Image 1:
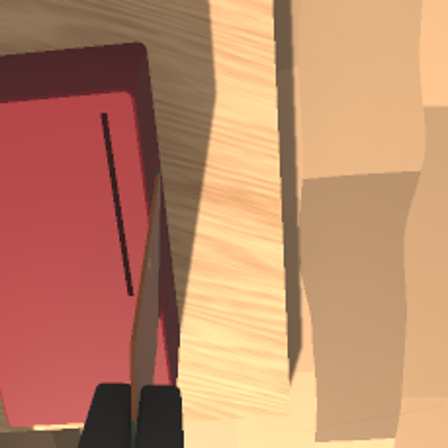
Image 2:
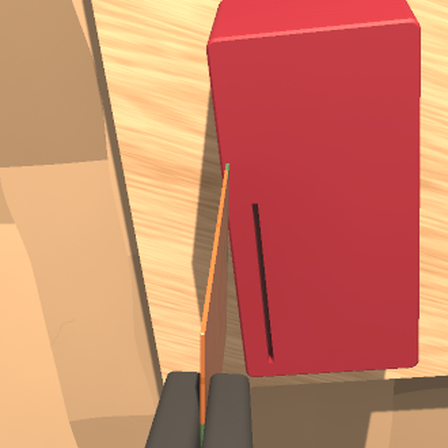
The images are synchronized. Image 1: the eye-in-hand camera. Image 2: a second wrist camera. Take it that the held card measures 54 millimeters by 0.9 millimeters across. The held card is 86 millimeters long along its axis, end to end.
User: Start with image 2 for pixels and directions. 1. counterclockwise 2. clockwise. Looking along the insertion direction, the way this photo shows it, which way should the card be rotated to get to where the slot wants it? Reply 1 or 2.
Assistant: 1

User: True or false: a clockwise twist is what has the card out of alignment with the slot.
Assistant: True

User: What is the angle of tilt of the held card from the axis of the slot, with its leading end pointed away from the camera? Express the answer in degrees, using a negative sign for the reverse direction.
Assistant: 0

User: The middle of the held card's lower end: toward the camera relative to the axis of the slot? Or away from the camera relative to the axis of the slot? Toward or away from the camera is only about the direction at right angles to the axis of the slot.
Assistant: Toward

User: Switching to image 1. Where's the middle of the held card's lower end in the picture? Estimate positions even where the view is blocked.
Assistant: (157, 258)

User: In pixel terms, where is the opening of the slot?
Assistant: (118, 209)

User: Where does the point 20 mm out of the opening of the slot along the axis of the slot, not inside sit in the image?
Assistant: (110, 241)

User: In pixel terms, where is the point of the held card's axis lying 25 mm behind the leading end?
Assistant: (152, 303)

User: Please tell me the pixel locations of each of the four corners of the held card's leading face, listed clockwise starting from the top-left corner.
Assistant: (157, 172), (160, 172), (157, 335), (154, 335)

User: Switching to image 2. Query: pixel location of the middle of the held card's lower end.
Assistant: (226, 251)

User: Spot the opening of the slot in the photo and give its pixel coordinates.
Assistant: (263, 287)

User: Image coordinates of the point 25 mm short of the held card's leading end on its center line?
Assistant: (221, 294)

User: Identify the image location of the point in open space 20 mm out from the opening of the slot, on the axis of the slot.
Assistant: (262, 322)

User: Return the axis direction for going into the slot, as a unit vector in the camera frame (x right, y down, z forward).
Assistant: [0.05, -0.53, 0.84]

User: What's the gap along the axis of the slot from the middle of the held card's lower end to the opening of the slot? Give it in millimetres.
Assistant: 2.9 mm

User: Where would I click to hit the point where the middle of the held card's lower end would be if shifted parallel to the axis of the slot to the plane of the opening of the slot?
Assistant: (226, 246)

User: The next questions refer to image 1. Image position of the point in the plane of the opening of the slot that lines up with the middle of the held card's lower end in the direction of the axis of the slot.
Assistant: (158, 254)
